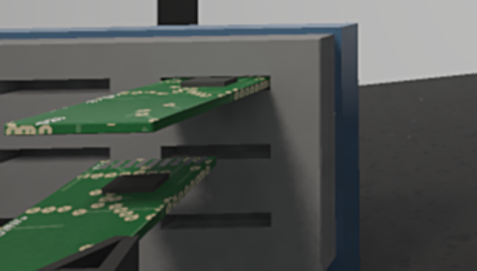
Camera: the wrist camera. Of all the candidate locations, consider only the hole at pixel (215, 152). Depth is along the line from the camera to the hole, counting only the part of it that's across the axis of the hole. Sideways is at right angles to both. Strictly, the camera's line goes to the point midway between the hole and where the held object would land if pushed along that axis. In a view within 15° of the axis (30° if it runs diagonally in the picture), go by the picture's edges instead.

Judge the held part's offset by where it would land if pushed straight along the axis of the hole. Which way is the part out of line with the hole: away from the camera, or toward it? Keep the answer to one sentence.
It is out of line away from the camera.
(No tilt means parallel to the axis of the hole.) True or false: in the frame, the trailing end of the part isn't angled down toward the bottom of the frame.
False
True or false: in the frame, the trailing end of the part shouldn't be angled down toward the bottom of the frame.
True
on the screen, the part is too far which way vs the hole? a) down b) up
b
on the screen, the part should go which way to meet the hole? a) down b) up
a
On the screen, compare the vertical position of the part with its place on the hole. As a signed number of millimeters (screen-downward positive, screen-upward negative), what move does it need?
+3.2 mm
